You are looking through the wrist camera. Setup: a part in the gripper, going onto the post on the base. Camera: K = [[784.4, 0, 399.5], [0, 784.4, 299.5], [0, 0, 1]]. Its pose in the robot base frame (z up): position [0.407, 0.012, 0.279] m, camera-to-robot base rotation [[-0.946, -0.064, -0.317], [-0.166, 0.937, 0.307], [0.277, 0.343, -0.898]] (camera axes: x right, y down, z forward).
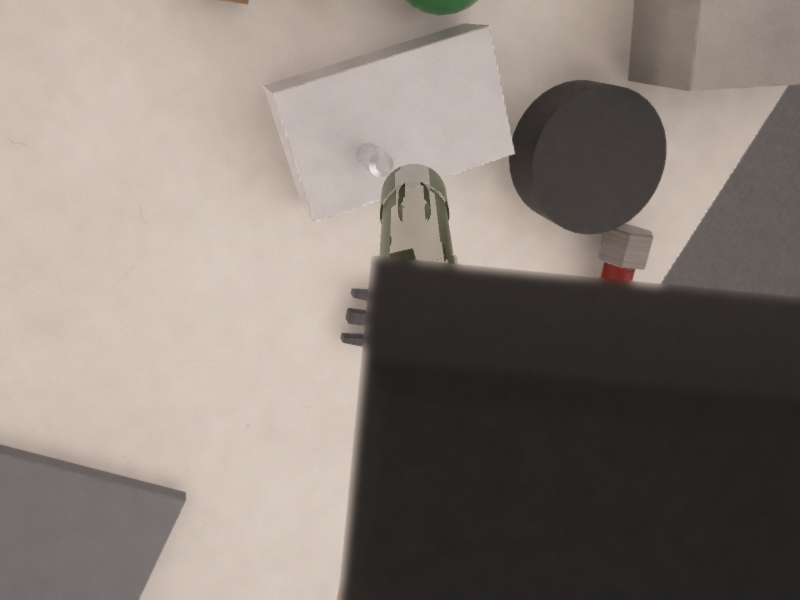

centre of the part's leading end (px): x=413, y=195
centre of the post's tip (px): x=382, y=165
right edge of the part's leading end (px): x=446, y=195
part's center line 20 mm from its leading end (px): x=414, y=220
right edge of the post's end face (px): x=389, y=165
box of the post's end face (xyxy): [375, 158, 389, 172]
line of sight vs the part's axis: 19°
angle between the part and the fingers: 0°
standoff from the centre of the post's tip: 30.9 mm
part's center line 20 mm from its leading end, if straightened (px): x=436, y=212
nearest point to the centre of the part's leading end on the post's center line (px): x=411, y=186
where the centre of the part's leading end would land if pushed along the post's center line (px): x=384, y=173
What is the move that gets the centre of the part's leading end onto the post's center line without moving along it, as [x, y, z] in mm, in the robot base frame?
[1.0, -2.2, 0.0]
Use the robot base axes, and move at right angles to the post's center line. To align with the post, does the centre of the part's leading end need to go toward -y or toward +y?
-y
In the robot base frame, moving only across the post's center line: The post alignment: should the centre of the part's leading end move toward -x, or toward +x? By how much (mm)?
1.0 mm +x
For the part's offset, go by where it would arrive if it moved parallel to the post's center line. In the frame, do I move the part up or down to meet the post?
up
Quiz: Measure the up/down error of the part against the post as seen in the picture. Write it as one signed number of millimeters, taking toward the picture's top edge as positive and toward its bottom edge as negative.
-2.3 mm
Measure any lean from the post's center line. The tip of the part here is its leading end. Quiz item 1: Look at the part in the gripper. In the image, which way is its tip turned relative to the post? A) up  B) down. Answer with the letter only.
A
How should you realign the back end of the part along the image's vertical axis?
Tilt it up
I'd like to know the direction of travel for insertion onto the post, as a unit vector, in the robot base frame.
[0.00, 0.00, -1.00]
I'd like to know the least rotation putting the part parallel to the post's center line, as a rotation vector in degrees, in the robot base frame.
[8, -15, 0]
